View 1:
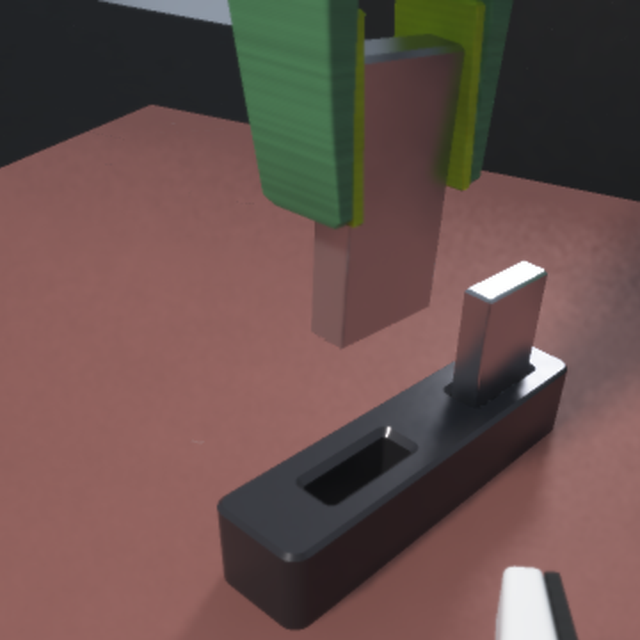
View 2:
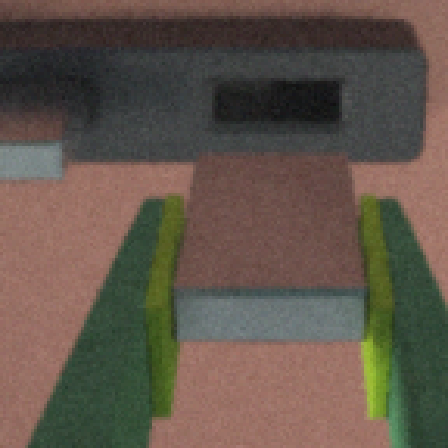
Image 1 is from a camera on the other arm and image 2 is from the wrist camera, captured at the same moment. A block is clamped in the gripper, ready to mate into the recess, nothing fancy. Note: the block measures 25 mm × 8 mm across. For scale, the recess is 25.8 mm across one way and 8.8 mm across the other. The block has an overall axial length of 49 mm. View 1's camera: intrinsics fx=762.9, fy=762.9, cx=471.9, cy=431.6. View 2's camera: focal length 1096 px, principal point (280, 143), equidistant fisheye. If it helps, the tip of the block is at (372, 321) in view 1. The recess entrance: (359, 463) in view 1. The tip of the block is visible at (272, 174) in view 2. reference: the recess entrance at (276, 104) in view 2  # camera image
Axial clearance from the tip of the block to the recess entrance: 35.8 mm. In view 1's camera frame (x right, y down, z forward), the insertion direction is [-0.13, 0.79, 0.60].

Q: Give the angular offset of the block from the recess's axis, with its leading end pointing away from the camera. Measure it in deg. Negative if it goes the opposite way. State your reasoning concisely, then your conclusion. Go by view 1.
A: If it were straight, the block would be seen about 61° from end-on
It's seen about 59° from end-on
Its back end leans 61 - 59 = 2° nearer to the camera, so its leading end points further from the camera
Answer: 2

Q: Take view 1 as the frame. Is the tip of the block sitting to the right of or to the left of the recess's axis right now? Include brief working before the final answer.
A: Leading end at (372, 321), recess at (359, 463)
Gap along the axis ≈ 35.8 mm
Pushed straight in, it lands at (364, 464)
Its miss has a component of 5.1 px to the right
Scale that way ≈ 4.62 px/mm
Offset = 5.1 / 4.62 = 1.1 mm
Answer: Right

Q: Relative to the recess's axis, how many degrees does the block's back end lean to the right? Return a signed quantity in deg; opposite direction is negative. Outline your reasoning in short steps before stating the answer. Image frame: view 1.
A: Leading end at (372, 321)
30 mm back along its center line: (386, 165)
If it were straight, that would be at (381, 163)
The difference has a component of 5.3 px to the right
At about 6.06 px/mm, that's 5.3 / 6.06 = 0.9 mm
Its back end leans asin(0.9 / 30) = 2° that way, so its leading end points to the left
Answer: 2
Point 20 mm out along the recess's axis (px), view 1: (363, 388)
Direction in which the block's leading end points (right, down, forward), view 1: [-0.16, 0.77, 0.61]
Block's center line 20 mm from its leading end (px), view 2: (271, 224)
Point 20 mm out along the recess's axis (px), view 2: (276, 143)
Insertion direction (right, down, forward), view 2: [0.00, -0.38, 0.92]
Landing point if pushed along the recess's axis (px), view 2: (273, 99)

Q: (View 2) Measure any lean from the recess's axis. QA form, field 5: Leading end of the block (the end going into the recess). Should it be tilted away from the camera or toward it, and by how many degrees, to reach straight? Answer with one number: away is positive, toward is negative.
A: -2°

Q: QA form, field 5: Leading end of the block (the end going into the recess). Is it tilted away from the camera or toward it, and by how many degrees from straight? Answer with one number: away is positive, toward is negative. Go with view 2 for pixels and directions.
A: 2°
